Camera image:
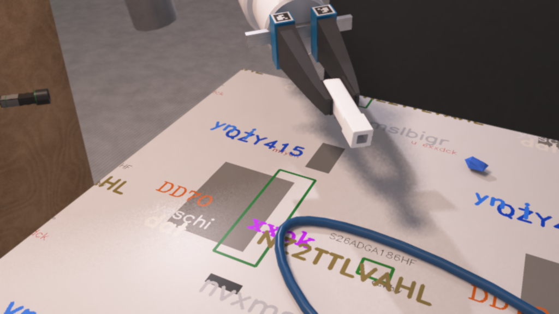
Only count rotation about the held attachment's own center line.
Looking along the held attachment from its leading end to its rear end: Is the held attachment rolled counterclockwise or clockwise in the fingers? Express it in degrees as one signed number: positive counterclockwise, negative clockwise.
-6

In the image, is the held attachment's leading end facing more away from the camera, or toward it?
toward

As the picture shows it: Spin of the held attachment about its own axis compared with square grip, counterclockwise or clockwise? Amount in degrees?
clockwise, 6 degrees
